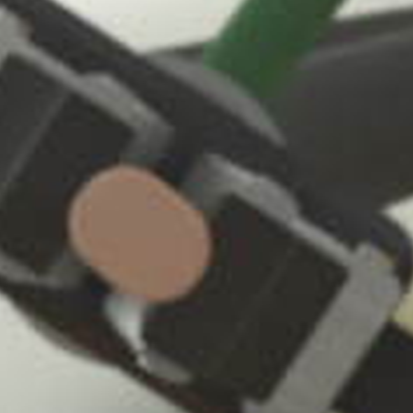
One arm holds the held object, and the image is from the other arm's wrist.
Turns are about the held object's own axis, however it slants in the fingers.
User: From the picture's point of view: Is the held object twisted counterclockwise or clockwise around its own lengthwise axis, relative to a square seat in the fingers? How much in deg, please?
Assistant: Clockwise, 7°
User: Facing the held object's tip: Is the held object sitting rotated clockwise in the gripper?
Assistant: Yes
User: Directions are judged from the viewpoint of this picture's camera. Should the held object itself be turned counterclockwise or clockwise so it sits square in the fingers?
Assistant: Counterclockwise
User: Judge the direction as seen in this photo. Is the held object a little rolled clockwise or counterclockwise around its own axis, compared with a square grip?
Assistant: Clockwise
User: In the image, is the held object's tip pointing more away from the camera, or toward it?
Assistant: Toward
